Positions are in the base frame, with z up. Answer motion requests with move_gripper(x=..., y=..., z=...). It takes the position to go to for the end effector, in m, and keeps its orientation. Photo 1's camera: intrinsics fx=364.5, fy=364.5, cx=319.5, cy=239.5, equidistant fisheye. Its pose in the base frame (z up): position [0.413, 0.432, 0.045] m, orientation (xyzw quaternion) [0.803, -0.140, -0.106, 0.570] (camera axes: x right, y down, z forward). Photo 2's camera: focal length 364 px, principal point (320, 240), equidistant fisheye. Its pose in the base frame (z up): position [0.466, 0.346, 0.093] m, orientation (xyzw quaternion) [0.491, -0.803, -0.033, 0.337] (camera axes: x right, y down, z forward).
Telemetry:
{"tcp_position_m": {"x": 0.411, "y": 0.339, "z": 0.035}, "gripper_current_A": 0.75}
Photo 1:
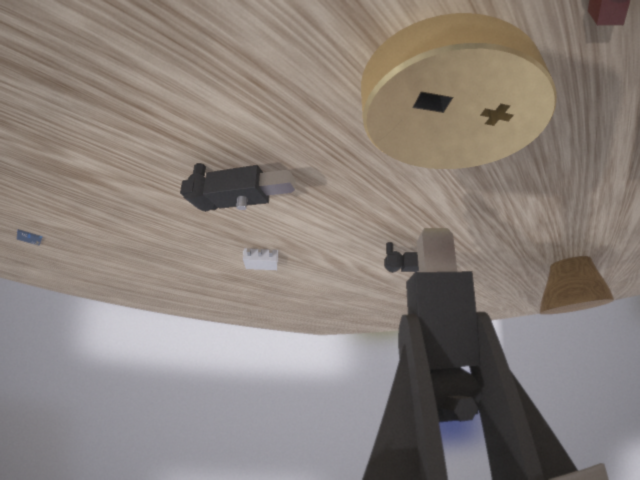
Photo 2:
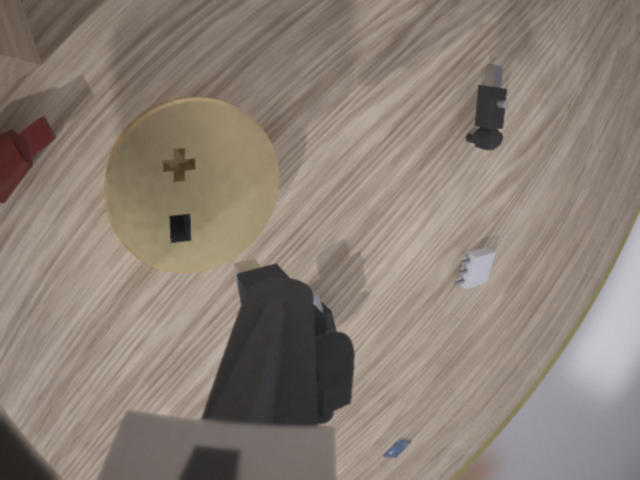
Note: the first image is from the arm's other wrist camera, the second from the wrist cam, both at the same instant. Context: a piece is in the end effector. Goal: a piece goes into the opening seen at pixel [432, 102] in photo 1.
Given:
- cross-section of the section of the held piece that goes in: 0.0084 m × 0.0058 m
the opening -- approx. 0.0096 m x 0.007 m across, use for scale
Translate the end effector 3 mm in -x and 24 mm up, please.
move_gripper(x=0.408, y=0.339, z=0.059)
